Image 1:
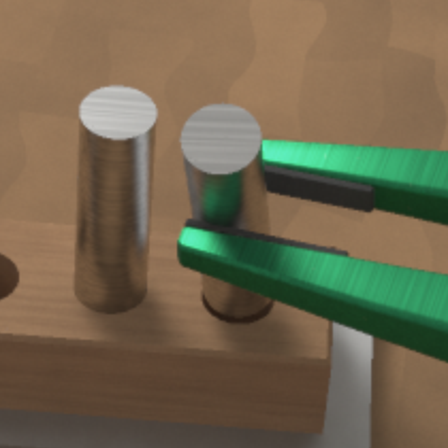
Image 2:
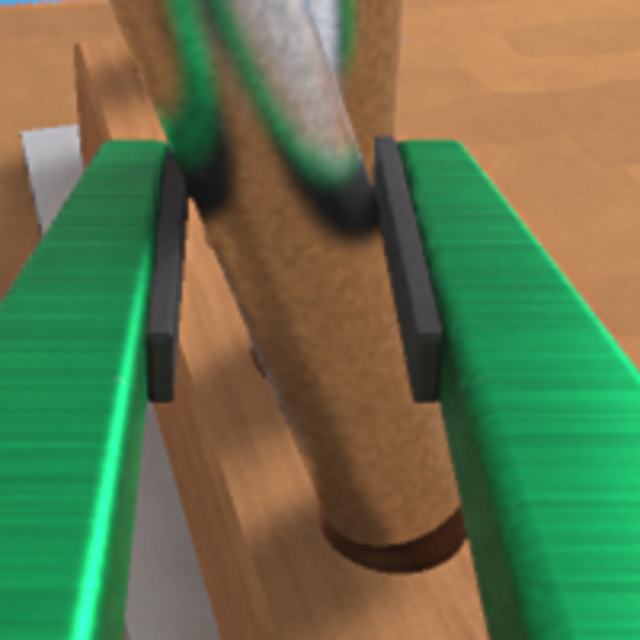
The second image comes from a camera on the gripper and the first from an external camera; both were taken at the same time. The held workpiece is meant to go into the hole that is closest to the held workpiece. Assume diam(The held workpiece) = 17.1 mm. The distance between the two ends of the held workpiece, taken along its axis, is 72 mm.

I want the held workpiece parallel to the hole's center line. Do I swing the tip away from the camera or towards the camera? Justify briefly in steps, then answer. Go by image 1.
Tip at [239, 283]
50 mm back along its center line: [226, 185]
If it were straight, that would be at [253, 129]
The difference has a component of 49.3 px towards the camera
At about 3.16 px/mm, that's 49.3 / 3.16 = 15.6 mm
Its rear end leans asin(15.6 / 50) = 18° that way, so its tip points away from the camera
=> towards

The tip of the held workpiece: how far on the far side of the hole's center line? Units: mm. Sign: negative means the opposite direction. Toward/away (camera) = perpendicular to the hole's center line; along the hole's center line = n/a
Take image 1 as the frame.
0.0
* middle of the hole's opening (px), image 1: [238, 297]
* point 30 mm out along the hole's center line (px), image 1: [246, 207]
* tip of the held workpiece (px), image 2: [394, 485]
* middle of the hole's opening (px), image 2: [392, 515]
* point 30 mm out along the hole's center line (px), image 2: [409, 303]
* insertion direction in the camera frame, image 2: [0.00, 0.88, 0.48]
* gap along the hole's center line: 4.5 mm
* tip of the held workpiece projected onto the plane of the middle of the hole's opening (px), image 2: [392, 514]
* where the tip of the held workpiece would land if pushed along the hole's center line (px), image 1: [237, 297]
